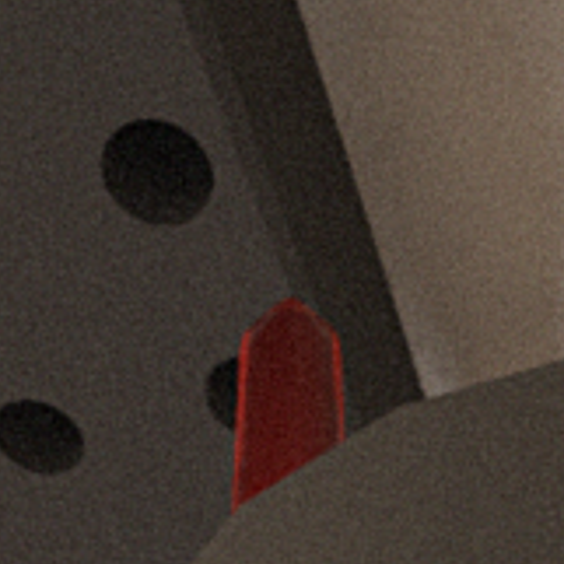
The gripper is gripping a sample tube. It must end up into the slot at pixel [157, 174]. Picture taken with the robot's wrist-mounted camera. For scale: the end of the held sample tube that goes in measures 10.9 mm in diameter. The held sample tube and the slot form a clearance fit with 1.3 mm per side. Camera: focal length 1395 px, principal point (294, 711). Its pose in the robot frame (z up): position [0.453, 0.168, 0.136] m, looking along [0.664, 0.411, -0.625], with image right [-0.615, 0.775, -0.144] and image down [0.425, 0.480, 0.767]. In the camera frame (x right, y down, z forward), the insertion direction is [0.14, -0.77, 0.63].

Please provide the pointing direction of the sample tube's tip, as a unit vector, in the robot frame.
[0.16, -0.05, -0.99]
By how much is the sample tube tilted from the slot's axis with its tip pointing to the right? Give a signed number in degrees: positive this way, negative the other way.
-6
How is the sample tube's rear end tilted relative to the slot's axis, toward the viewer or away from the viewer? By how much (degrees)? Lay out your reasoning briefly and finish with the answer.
Tip at (290, 308)
30 mm back along its center line: (290, 463)
If it were straight, that would be at (246, 484)
The difference has a component of 30.7 px toward the viewer
At about 7.63 px/mm, that's 30.7 / 7.63 = 4.0 mm
Its rear end leans asin(4.0 / 30) = 8° that way, so its tip points away from the viewer
So: 8° toward
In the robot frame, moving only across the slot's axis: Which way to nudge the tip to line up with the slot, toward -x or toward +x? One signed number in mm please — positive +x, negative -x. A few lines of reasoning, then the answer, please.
Move to the right ≈ -19.1 mm, along [-0.35, 0.94, 0.00]
Move away from the viewer ≈ -0.9 mm, along [0.94, 0.35, 0.00]
x: -19.1 × -0.35 + -0.9 × 0.94 = 5.8 mm
So: 5.8
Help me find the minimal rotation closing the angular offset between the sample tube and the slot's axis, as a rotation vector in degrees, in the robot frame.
[3, 9, 0]
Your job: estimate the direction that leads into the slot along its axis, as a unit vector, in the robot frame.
[0.00, 0.00, -1.00]
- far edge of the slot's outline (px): (144, 222)
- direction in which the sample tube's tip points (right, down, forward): [0.00, -0.71, 0.70]
